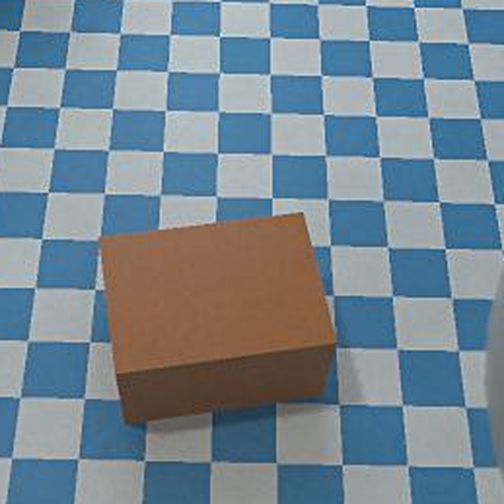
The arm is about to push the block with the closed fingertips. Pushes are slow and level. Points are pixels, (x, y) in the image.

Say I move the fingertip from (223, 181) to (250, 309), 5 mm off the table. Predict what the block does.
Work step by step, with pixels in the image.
In the image, it goes mostly down.
The center of mass is at (213, 318). Projected to the push's height, it's at (213, 339).
The push's line passes right of the center of mass.
Pushing down, right of the center of mass, turns it clockwise.
Answer: It slides, and turns clockwise by about 30° (seen from above).
